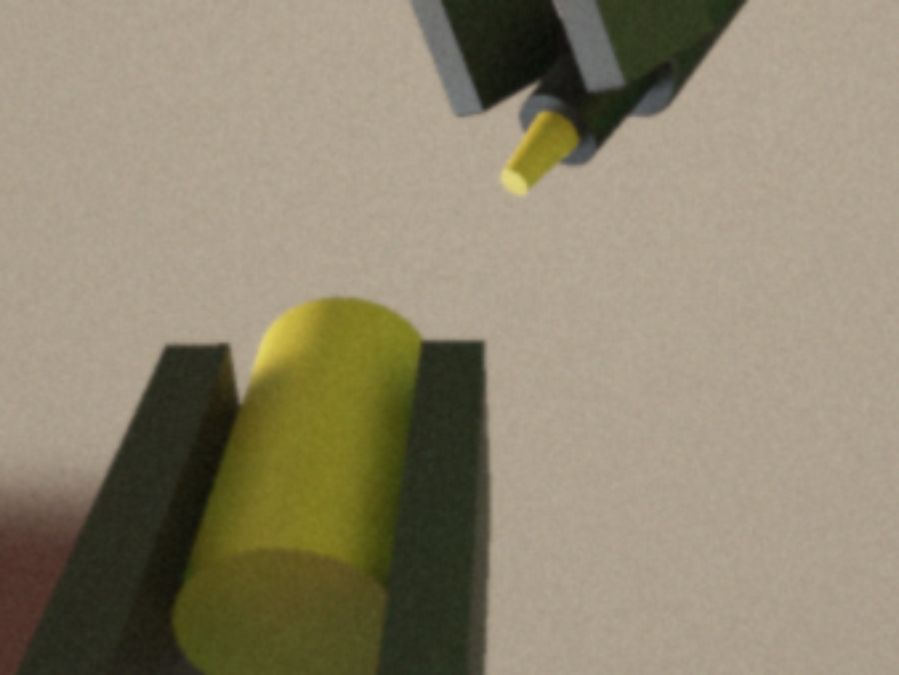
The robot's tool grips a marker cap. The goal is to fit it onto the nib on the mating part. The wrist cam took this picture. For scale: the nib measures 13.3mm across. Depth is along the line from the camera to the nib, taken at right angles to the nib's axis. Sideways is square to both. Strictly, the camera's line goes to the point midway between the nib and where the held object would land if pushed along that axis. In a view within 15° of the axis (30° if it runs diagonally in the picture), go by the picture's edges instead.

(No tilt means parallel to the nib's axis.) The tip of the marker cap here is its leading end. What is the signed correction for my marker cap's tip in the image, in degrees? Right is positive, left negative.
19.2°
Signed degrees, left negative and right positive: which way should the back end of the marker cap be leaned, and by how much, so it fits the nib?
-19.2°
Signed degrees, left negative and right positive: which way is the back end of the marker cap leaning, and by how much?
+19.2°
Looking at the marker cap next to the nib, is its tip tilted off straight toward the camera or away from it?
Its tip is tilted off away from the camera.
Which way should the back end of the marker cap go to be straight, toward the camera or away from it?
Away from the camera, by 29.6°.
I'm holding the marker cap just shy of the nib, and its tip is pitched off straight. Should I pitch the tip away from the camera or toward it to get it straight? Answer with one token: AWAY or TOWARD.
TOWARD
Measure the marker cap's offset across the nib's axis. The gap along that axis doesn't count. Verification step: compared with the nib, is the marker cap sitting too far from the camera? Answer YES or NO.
NO
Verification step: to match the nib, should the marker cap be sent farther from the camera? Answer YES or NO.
YES
